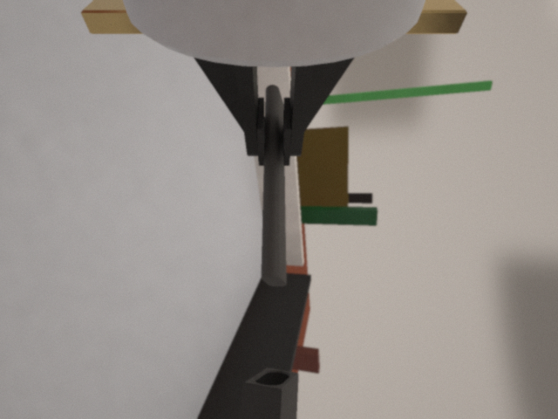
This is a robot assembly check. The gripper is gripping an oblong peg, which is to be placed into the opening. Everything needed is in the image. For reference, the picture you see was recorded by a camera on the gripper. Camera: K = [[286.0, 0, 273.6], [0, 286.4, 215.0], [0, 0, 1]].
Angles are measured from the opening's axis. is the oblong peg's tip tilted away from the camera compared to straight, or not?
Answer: no

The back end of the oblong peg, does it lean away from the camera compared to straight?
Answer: Yes

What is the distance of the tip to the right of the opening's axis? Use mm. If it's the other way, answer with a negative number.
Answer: -1.8

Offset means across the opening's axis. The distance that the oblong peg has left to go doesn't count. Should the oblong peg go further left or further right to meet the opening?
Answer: right

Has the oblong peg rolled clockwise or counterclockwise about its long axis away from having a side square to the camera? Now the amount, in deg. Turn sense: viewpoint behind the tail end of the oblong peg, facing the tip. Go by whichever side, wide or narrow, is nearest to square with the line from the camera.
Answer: Clockwise, 15.0°

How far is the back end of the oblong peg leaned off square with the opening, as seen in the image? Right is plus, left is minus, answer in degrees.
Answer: -4.0°

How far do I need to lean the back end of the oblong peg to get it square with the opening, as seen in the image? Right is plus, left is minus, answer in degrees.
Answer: 4.0°

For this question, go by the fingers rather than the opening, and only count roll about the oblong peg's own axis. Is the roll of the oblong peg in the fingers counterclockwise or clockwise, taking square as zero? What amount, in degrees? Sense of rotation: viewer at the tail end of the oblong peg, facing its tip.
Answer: Clockwise, 15.0°
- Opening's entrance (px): (273, 377)
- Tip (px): (274, 281)
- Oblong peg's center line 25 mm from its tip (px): (274, 215)
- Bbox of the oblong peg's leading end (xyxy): [261, 276, 286, 286]
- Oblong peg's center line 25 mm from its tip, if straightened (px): (279, 210)
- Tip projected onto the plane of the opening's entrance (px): (267, 376)
